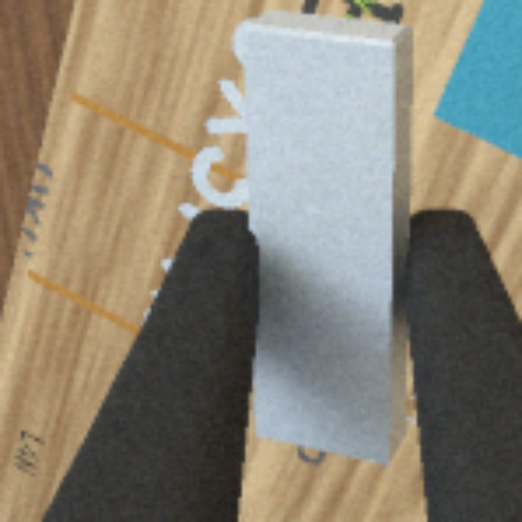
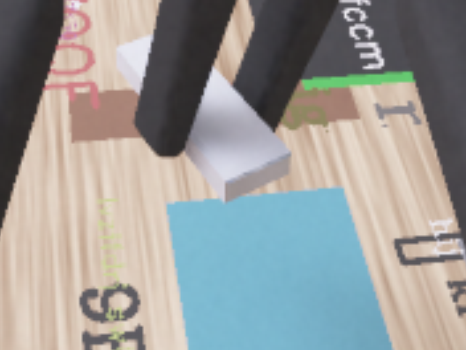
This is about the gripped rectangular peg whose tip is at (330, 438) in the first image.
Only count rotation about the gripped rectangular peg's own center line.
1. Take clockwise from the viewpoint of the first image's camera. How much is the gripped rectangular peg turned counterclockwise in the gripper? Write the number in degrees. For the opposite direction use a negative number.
-20
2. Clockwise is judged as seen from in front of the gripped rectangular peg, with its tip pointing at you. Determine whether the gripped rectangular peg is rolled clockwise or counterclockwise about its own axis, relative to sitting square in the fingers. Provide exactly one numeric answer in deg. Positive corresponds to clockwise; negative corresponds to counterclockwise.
-20
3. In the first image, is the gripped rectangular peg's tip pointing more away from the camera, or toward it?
Away
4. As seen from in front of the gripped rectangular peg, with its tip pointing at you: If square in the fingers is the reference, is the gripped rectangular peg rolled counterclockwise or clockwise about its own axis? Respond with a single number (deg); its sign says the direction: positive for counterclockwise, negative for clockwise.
+20
